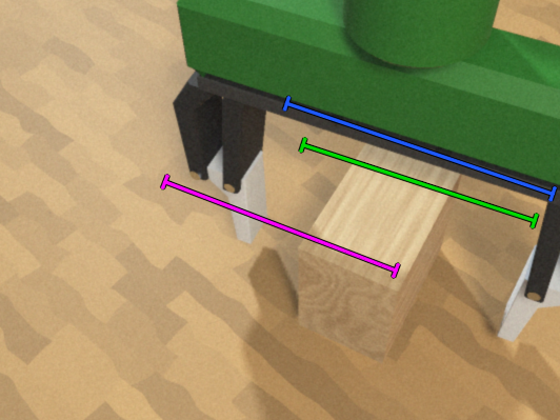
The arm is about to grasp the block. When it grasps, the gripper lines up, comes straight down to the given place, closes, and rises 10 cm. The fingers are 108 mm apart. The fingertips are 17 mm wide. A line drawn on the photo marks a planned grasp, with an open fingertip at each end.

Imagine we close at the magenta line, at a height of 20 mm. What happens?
A finger hits the block on the way in.
